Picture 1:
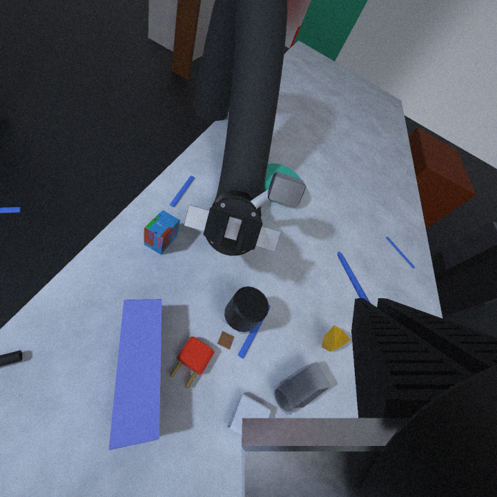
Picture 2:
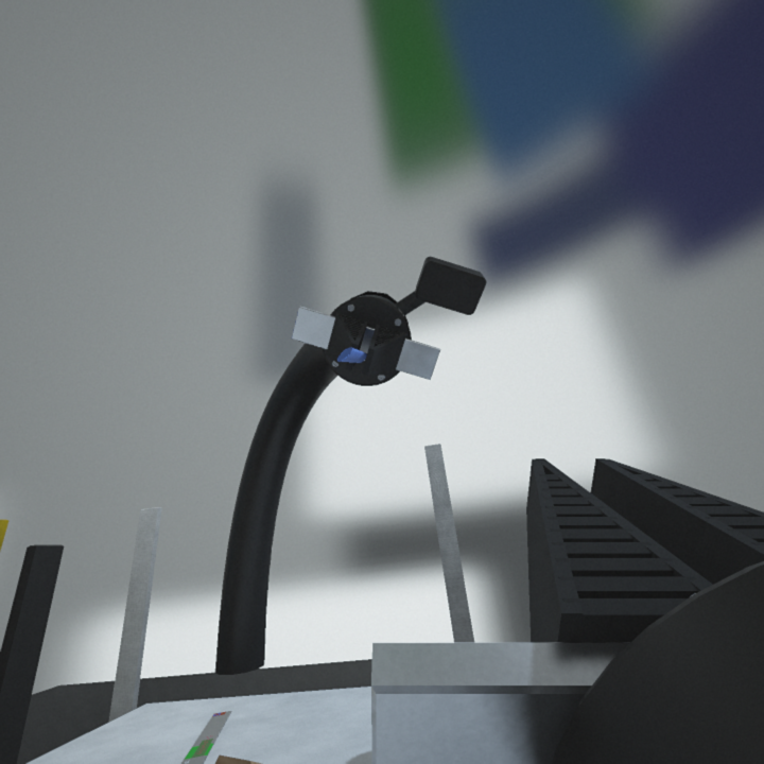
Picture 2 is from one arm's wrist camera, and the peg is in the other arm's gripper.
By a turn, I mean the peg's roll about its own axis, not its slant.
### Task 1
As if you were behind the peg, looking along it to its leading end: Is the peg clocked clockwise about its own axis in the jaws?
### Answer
No

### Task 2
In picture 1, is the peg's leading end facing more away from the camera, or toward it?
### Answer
Away

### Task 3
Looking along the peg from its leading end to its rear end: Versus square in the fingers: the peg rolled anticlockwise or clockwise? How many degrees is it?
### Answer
Clockwise, 32 degrees

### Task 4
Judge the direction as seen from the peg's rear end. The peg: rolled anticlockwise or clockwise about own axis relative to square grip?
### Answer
Anticlockwise
